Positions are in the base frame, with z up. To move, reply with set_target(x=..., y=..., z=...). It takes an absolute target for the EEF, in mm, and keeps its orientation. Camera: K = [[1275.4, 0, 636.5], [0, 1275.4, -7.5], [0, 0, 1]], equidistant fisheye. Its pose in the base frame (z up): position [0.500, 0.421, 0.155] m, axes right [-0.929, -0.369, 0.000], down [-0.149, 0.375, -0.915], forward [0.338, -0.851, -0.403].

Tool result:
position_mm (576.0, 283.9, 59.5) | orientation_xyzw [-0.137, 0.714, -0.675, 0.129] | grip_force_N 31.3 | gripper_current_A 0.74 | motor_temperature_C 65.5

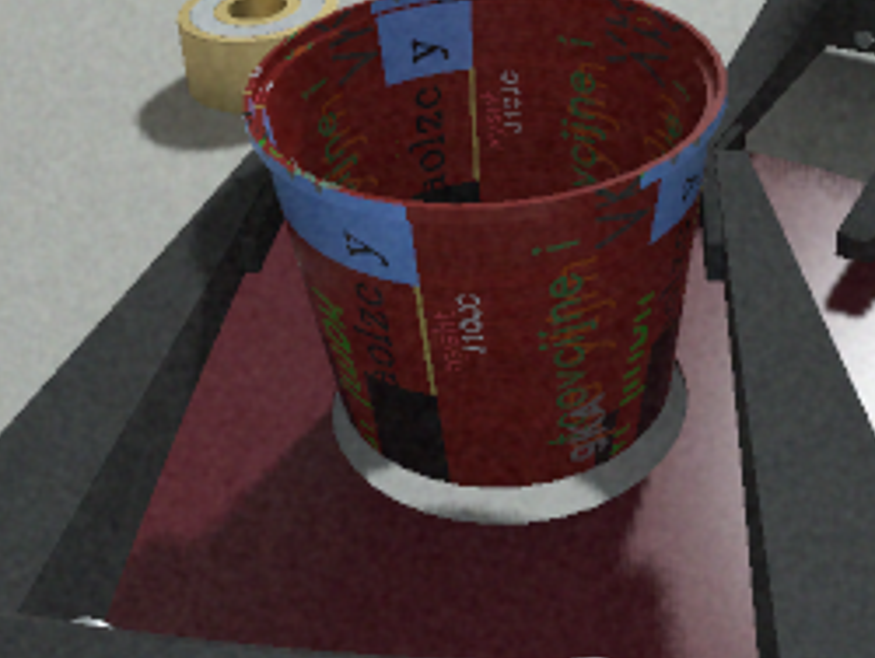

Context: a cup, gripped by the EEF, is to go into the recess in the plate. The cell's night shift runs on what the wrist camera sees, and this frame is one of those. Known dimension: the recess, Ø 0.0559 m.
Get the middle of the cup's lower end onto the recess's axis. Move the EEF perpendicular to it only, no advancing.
set_target(x=577.0, y=281.6, z=59.5)
